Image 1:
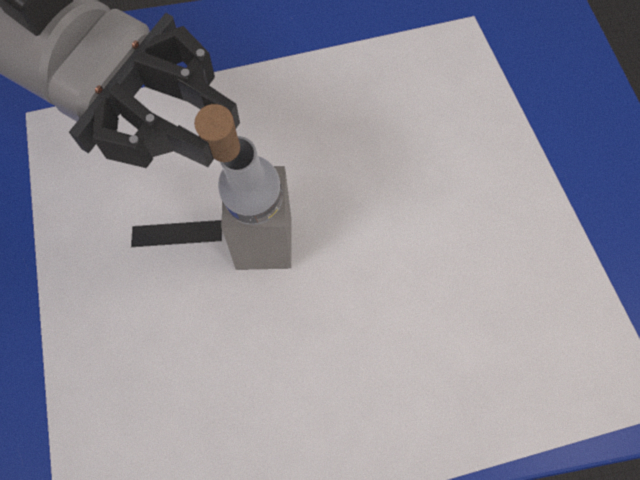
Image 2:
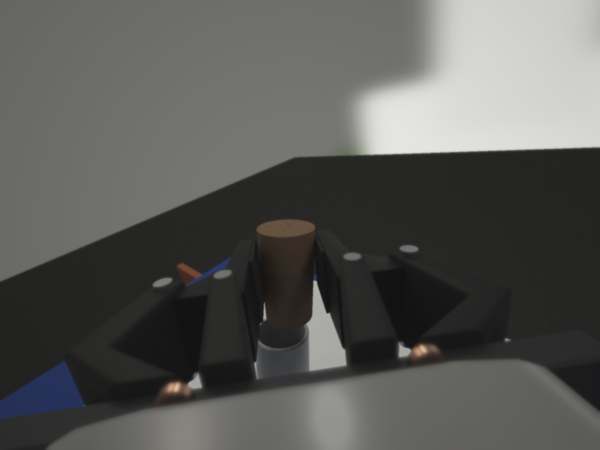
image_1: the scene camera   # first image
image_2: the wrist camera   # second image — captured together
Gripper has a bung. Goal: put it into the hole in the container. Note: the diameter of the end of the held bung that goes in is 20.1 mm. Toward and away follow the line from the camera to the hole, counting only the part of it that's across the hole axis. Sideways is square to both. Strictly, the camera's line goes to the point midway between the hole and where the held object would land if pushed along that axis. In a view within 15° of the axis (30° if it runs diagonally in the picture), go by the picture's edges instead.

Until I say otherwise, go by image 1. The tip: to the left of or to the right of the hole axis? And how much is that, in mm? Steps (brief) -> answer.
Tip at (224, 147), hole at (237, 153)
Gap along the axis ≈ 11.8 mm
Pushed straight in, it lands at (227, 154)
Its miss has a component of 9.4 px to the left
Scale that way ≈ 1.63 px/mm
Offset = 9.4 / 1.63 = 5.8 mm
Answer: 5.8 mm left
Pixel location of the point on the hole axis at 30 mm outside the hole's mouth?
(229, 134)
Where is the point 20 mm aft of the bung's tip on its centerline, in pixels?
(218, 134)
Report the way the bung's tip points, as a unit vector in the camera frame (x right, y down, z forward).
[0.01, 0.23, 0.97]
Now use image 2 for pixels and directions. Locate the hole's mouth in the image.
(281, 330)
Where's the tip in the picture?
(289, 313)
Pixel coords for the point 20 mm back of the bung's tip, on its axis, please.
(287, 268)
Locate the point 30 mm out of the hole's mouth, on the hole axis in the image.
(278, 267)
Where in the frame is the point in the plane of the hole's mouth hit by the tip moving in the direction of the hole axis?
(290, 337)
